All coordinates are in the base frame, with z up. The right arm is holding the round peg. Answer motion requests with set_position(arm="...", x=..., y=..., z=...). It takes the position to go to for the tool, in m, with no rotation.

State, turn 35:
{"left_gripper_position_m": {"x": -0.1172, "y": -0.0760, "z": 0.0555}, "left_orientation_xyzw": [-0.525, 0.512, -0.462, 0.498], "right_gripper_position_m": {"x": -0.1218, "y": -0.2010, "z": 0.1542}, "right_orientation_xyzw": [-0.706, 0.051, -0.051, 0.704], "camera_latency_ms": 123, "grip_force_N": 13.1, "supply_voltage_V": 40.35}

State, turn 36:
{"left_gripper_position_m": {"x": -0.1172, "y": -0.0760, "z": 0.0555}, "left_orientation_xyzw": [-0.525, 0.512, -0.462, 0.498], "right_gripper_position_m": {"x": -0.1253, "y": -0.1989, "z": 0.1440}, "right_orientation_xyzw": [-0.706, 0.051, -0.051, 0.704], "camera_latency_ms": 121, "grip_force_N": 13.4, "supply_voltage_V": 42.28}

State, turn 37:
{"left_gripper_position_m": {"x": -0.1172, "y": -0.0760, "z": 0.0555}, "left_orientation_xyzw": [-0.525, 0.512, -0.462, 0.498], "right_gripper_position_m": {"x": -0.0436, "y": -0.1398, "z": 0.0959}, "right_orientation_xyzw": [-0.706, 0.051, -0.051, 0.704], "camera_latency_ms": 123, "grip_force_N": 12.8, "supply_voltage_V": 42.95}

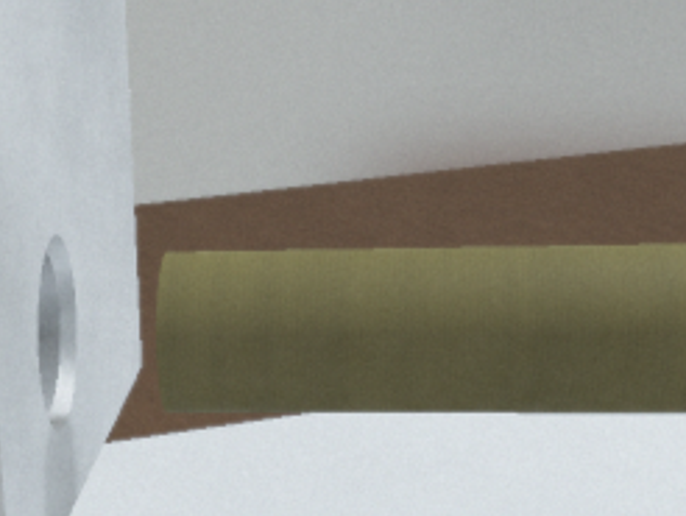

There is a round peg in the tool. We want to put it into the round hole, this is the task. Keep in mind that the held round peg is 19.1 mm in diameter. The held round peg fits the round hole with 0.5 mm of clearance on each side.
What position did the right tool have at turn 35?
{"x": -0.1218, "y": -0.2010, "z": 0.1542}
